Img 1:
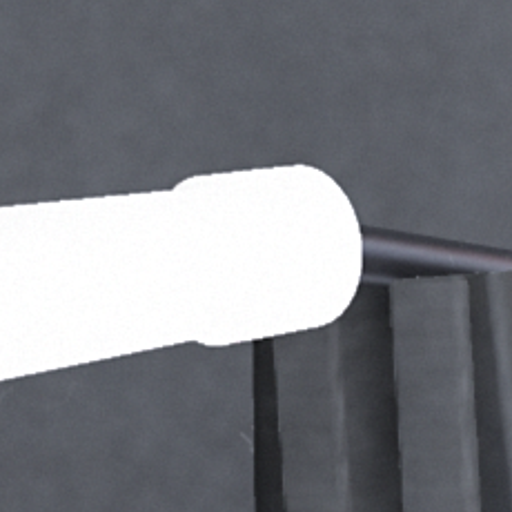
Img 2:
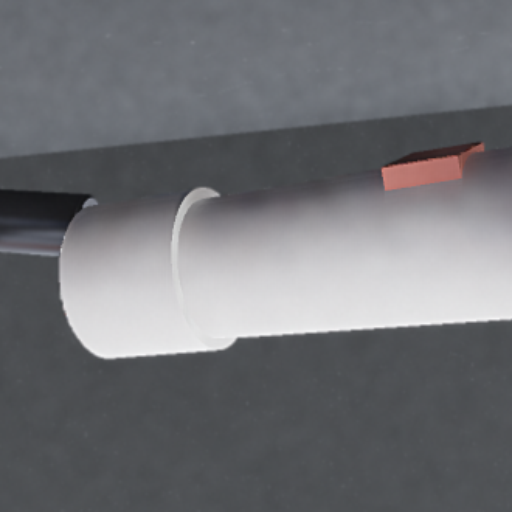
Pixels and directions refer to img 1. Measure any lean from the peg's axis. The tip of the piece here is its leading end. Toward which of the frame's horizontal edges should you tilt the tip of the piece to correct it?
Toward the bottom edge
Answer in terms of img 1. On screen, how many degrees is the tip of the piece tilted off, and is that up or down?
12°, up
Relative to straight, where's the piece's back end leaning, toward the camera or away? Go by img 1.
It's leaning away from the camera.
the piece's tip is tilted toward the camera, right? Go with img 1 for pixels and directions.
yes
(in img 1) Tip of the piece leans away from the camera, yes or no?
No
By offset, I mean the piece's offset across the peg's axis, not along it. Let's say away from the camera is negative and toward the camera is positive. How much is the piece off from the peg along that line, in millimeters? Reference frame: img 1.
+4.5 mm
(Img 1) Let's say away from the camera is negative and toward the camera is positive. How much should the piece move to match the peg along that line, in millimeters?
-4.5 mm
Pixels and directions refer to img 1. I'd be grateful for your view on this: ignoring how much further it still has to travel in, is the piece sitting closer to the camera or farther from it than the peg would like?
closer
